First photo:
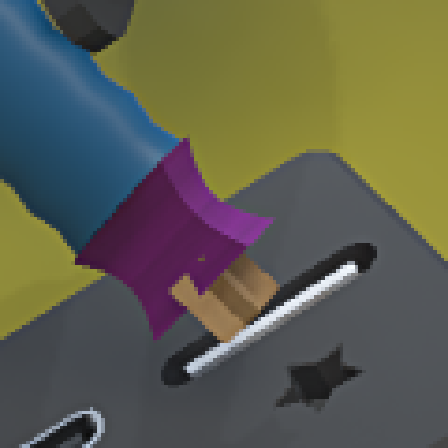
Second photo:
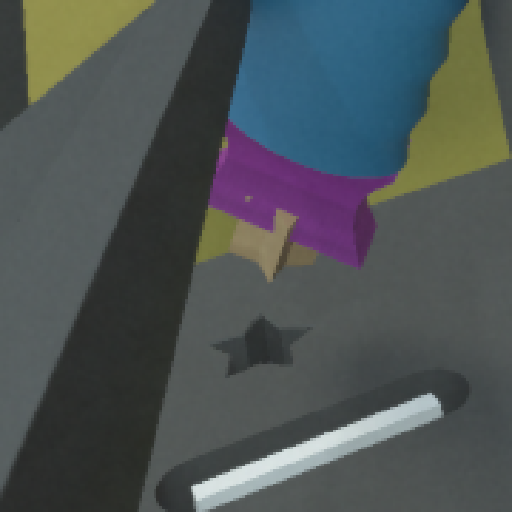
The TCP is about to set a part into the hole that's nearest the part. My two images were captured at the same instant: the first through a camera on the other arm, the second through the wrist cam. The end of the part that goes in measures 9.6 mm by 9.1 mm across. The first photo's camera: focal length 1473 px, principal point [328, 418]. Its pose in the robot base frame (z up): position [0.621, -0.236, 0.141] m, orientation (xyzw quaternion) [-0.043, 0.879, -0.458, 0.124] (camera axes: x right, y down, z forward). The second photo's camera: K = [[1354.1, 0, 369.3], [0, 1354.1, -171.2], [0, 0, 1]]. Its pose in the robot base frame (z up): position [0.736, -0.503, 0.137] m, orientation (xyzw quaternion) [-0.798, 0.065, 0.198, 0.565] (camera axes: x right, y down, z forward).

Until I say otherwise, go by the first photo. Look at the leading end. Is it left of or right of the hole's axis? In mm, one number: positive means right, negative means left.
-2.9

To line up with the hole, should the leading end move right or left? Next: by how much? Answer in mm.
2.9 mm right

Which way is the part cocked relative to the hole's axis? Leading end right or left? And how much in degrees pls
15° right

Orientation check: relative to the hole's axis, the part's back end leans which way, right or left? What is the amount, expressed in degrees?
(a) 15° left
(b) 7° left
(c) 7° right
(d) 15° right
a

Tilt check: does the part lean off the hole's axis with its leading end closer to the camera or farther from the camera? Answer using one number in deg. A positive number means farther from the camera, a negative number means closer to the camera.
-27

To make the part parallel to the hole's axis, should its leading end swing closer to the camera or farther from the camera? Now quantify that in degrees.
27° farther
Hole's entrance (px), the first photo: [316, 379]
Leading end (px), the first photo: [250, 318]
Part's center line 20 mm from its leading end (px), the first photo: [126, 198]
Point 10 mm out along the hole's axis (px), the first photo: [280, 319]
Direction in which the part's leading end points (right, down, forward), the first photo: [0.72, 0.68, 0.14]
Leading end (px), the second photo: [271, 248]
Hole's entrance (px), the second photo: [260, 344]
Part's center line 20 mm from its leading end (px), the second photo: [313, 121]
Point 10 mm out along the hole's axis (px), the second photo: [246, 264]
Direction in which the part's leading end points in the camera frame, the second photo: [-0.26, 0.82, 0.51]
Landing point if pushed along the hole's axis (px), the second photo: [287, 340]
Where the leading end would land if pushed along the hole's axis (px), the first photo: [293, 388]

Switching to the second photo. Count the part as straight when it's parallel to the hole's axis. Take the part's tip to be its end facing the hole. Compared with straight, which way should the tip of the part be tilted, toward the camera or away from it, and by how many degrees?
Toward the camera, 24°

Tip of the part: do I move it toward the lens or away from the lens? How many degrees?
Toward the lens, 24°
